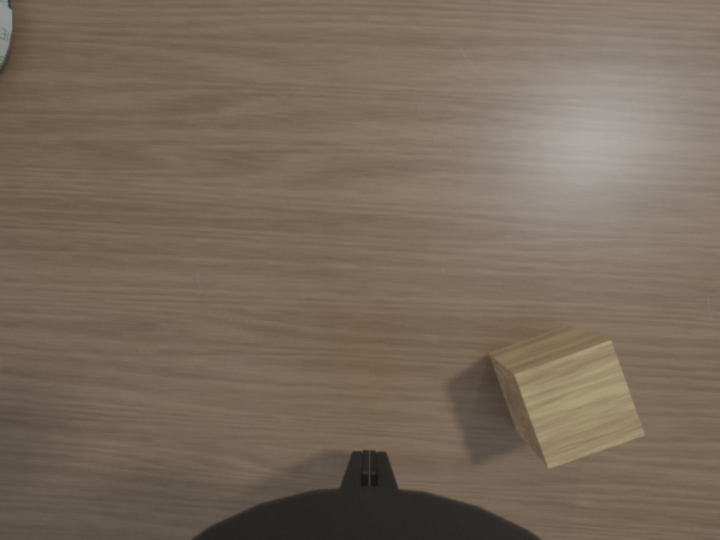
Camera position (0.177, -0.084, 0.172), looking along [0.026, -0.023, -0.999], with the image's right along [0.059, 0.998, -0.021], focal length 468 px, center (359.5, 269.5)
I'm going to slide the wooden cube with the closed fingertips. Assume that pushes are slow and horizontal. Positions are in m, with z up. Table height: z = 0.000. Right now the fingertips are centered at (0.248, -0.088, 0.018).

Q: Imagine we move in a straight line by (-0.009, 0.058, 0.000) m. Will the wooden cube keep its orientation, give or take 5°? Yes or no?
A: No

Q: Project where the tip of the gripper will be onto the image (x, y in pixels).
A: (543, 437)

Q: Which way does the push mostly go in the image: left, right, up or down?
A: right

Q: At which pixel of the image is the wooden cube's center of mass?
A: (559, 390)

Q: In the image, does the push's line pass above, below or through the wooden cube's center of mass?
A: Below it

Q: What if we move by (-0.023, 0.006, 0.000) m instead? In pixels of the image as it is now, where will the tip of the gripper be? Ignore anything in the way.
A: (384, 403)

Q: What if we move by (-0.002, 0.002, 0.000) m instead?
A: (375, 466)
